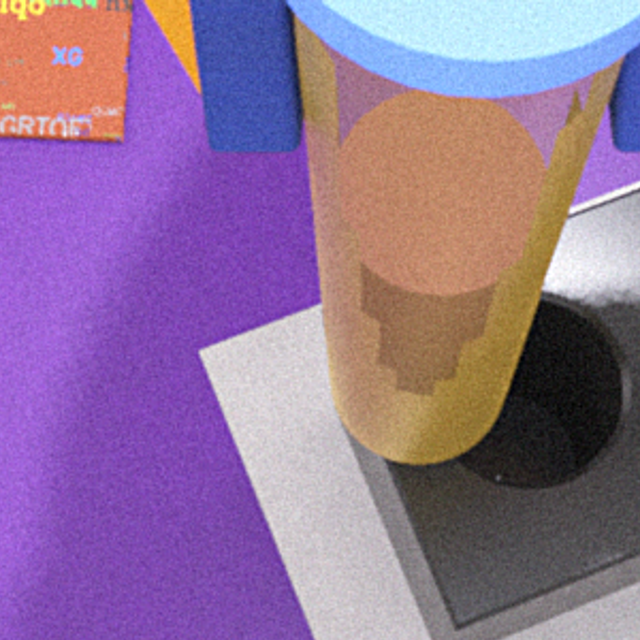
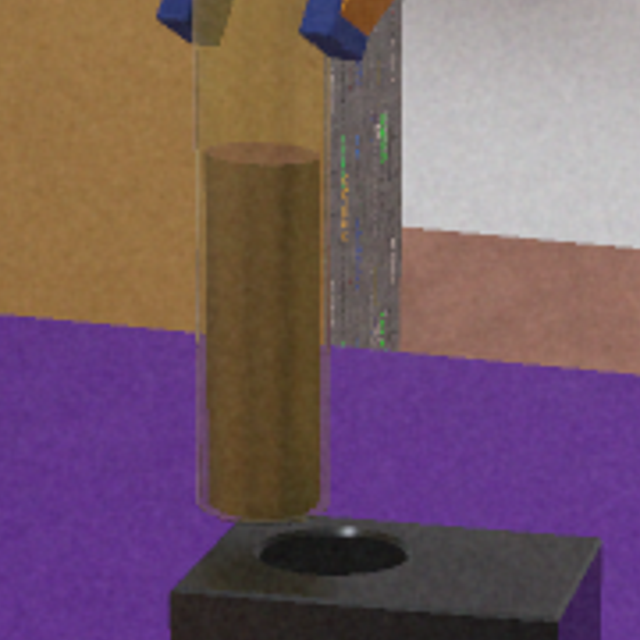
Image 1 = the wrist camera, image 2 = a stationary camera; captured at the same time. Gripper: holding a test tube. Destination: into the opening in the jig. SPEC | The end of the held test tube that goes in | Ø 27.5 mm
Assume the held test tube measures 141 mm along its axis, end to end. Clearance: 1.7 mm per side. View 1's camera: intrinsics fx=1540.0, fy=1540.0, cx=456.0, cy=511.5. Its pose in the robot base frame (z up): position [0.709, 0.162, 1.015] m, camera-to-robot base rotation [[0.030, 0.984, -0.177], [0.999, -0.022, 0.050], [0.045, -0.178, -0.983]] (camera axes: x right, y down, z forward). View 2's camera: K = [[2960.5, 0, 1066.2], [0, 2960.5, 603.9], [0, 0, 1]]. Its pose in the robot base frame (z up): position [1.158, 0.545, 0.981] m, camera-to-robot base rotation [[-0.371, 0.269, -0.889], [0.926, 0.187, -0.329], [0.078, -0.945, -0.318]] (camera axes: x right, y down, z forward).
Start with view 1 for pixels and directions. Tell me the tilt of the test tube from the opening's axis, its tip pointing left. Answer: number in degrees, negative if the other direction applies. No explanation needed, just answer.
1
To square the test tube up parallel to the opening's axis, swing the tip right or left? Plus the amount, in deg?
1° right
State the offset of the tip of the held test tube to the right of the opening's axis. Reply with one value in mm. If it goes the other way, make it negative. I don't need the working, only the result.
-17
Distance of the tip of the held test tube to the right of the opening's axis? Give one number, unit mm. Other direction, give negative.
-17
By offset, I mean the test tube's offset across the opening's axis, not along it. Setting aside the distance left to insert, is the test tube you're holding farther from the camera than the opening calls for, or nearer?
Nearer
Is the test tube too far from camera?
No
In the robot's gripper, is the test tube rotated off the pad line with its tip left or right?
Left
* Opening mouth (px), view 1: (528, 388)
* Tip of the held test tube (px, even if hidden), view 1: (417, 379)
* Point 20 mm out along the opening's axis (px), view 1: (541, 353)
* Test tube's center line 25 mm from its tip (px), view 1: (423, 332)
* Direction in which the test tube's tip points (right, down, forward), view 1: [-0.06, 0.17, 0.98]
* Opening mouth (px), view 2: (333, 551)
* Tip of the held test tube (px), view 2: (263, 507)
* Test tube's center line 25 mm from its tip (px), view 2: (263, 396)
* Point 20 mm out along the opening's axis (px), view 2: (333, 462)
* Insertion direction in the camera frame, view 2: [-0.08, 0.94, 0.32]
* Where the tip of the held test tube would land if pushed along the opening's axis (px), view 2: (264, 536)
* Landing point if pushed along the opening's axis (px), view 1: (416, 389)
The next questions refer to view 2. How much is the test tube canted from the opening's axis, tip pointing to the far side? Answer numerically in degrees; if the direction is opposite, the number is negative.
1
